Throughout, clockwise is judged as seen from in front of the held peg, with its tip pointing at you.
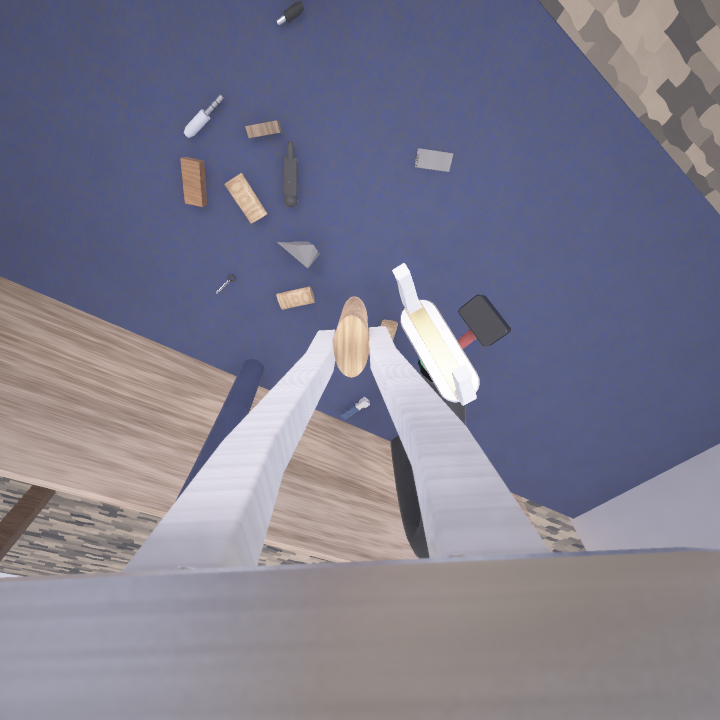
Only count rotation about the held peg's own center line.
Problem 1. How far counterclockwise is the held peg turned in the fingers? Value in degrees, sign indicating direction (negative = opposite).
5

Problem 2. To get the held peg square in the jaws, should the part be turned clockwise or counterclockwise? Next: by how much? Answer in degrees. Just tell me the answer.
5 degrees clockwise
